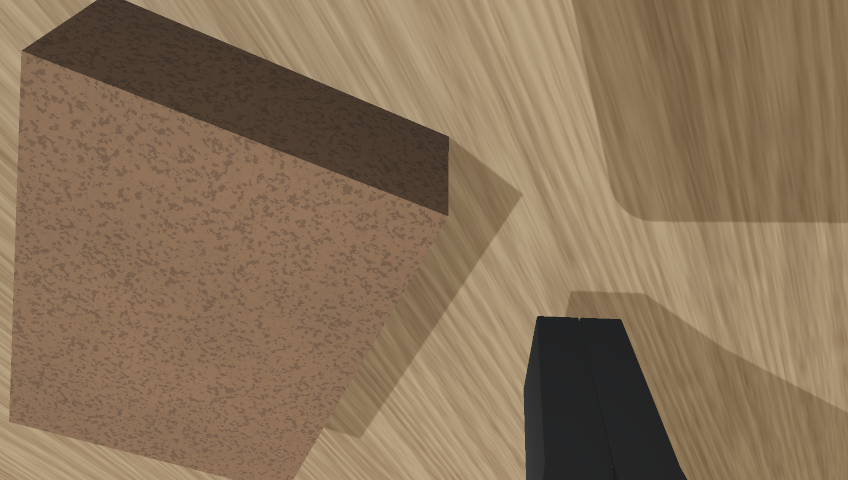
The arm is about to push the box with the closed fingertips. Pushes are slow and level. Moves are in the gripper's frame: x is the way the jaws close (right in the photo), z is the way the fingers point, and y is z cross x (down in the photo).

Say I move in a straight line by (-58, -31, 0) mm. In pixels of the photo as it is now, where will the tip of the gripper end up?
(233, 212)

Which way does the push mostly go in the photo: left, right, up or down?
left

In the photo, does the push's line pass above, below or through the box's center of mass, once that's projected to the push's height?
Above it

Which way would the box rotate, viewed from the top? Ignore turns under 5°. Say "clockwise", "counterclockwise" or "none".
counterclockwise

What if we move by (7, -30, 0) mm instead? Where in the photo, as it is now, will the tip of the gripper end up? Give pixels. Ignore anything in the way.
(647, 229)
